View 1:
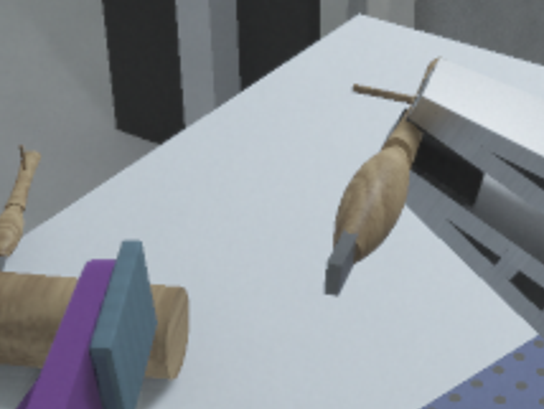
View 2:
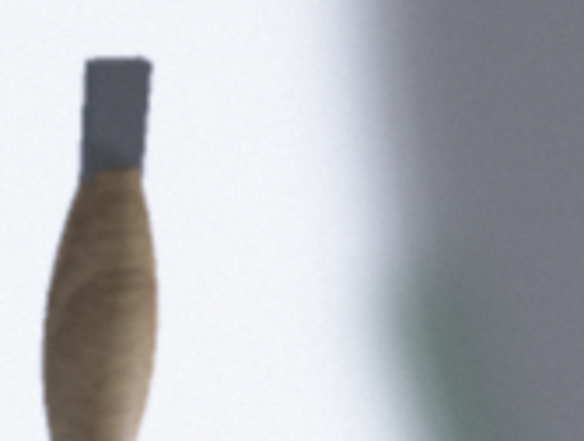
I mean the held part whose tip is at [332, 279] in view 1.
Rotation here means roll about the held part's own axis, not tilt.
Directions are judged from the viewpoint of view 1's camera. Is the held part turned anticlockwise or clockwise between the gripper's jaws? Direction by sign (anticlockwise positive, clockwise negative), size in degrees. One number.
24

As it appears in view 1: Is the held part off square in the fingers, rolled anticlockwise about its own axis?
yes
